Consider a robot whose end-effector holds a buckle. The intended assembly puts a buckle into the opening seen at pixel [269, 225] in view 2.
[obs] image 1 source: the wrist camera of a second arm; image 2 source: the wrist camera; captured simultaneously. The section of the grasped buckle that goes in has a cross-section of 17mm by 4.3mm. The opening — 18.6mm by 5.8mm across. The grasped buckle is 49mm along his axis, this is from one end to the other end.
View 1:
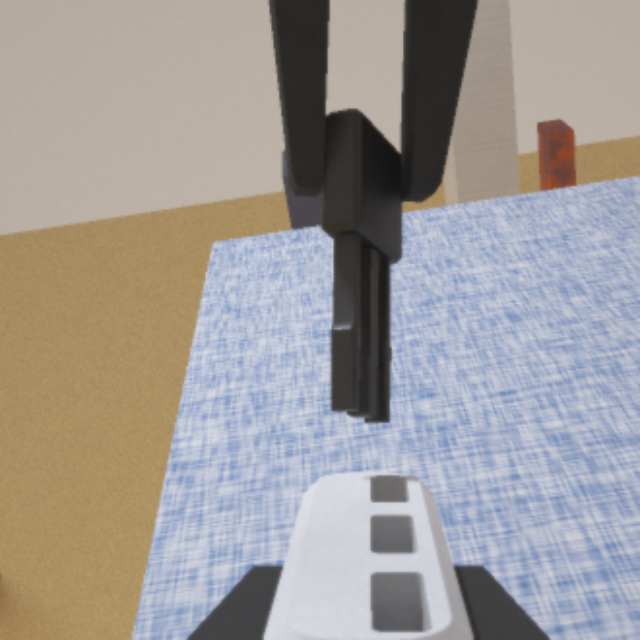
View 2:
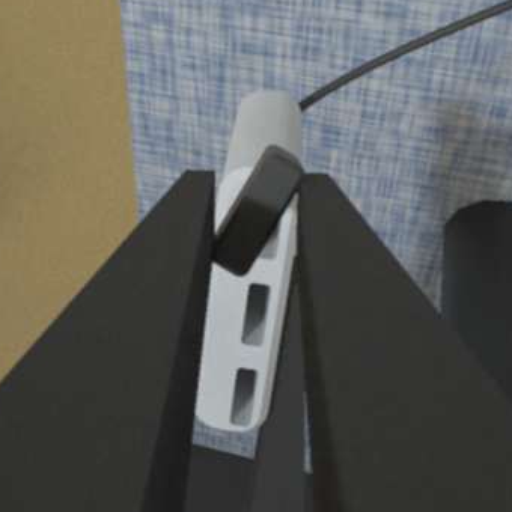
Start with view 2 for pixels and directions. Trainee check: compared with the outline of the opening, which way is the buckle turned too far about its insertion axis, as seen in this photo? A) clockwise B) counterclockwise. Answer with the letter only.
A

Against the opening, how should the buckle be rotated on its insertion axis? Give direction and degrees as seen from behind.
Anticlockwise 23°

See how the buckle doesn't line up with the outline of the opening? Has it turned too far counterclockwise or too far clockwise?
clockwise

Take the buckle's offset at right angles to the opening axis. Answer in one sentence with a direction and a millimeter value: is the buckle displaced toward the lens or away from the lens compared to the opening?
It is displaced 15.8 mm toward the lens.

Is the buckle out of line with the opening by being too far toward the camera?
Yes

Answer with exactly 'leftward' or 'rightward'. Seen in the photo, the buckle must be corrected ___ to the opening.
rightward

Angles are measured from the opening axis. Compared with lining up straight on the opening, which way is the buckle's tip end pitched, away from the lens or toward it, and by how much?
Away from the lens, 17°

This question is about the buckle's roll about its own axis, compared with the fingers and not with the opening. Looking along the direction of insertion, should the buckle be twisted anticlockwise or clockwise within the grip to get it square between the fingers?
anticlockwise

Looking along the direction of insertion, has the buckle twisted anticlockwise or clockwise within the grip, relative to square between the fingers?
clockwise
